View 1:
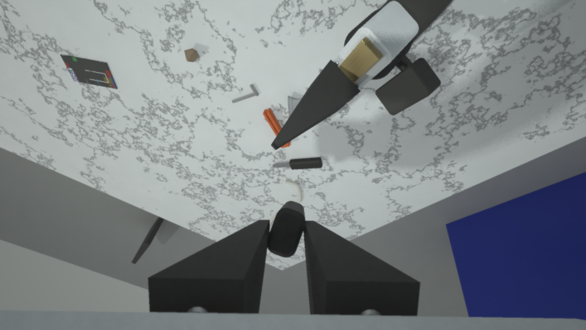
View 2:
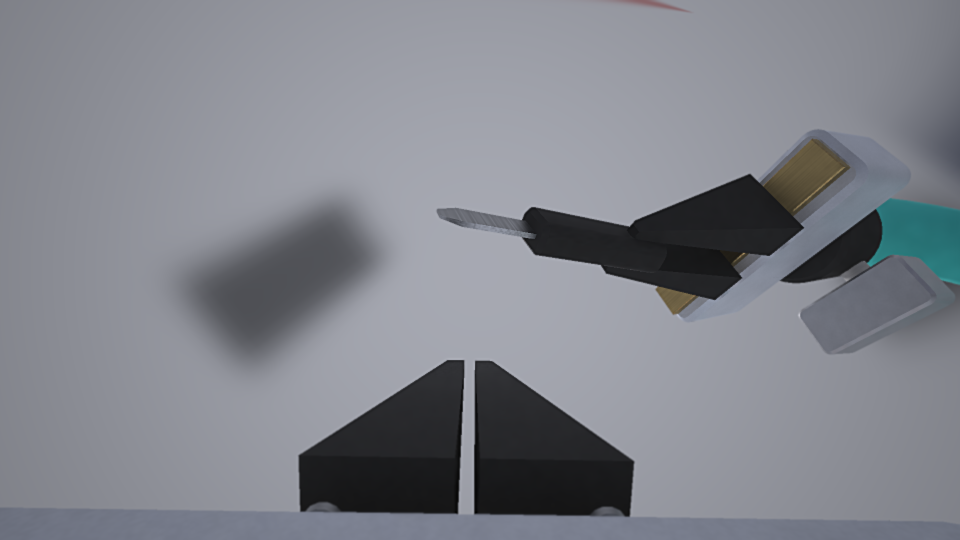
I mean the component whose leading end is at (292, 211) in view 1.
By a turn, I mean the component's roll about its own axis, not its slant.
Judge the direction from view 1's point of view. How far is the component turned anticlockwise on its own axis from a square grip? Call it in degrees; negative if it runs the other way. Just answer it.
-18.6
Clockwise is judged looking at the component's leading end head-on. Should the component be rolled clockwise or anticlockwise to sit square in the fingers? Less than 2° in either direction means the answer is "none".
clockwise
